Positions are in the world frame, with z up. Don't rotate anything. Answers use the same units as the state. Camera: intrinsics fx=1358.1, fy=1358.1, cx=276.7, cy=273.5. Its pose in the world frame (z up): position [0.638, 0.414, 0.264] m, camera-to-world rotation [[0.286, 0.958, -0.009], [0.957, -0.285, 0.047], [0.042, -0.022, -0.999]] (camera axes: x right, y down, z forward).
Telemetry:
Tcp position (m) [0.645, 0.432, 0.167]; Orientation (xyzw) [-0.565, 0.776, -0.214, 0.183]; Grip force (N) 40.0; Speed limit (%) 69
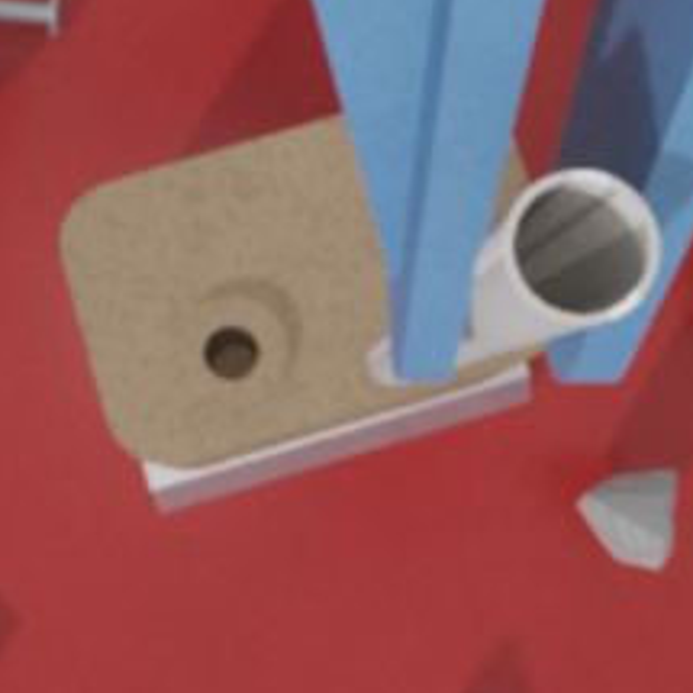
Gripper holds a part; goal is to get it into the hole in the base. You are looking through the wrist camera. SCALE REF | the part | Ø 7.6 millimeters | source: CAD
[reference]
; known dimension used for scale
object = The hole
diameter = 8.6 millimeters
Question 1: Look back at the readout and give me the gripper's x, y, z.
[0.645, 0.432, 0.167]
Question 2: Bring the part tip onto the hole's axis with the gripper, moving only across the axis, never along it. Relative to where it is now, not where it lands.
[-0.008, -0.023, -0.001]
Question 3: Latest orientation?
[-0.565, 0.776, -0.214, 0.183]
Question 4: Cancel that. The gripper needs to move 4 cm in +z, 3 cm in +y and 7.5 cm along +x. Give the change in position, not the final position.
[0.075, 0.030, 0.040]
